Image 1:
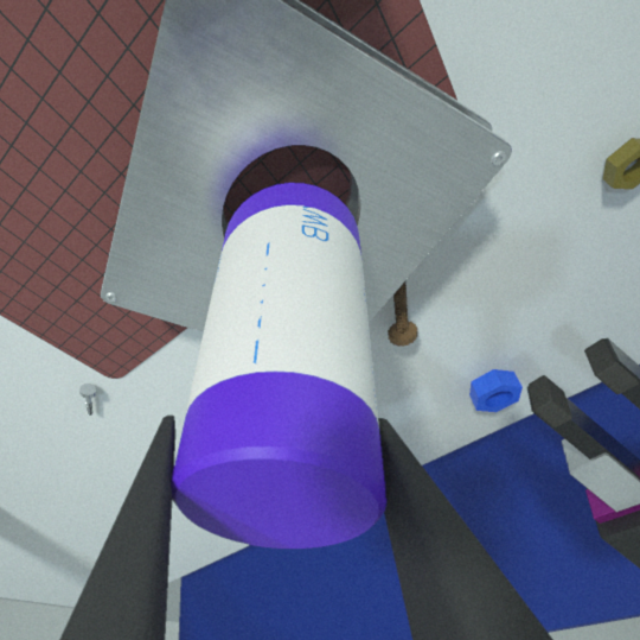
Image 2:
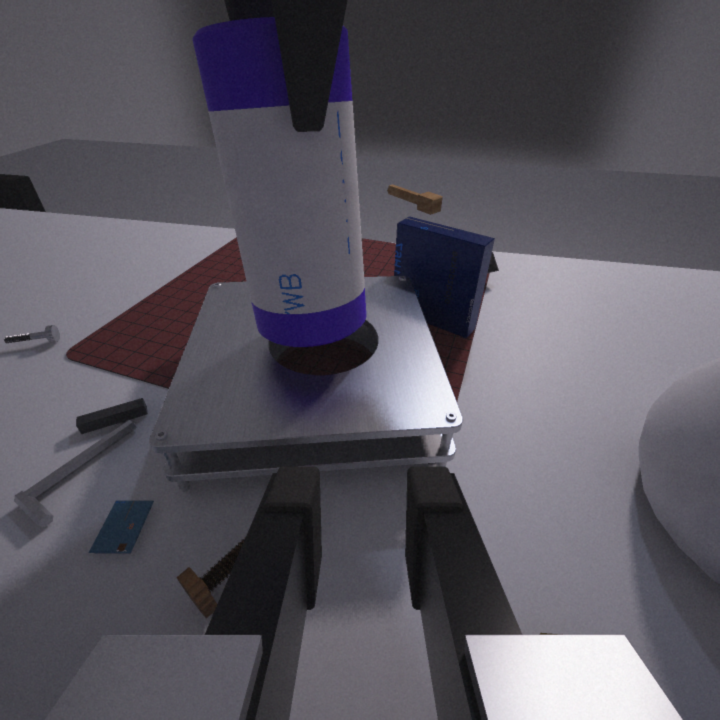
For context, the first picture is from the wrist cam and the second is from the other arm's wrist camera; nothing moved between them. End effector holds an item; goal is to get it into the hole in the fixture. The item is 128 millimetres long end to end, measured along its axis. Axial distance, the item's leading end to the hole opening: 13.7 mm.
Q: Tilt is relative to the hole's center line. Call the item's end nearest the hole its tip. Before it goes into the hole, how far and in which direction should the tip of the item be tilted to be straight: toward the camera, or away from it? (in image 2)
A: 8° away from the camera
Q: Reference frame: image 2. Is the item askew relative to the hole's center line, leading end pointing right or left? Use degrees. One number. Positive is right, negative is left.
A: +3
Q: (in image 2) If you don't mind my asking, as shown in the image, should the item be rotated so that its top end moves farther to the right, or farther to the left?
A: Its top end should move 3° farther to the right.
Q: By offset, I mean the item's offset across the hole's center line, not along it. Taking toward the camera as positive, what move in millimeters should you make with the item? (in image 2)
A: -1.3 mm
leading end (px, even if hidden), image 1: [290, 250]
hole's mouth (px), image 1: [290, 221]
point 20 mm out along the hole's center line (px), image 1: [295, 246]
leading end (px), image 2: [312, 321]
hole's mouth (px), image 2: [323, 338]
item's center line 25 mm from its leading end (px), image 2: [306, 278]
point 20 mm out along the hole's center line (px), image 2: [322, 309]
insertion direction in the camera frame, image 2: [-0.01, 0.78, 0.62]
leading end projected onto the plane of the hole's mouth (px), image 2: [314, 340]
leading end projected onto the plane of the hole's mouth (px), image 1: [287, 233]
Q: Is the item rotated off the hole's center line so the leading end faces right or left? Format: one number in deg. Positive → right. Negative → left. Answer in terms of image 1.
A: +8
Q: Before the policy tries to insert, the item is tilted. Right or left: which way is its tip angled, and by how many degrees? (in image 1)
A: Right, 8 degrees
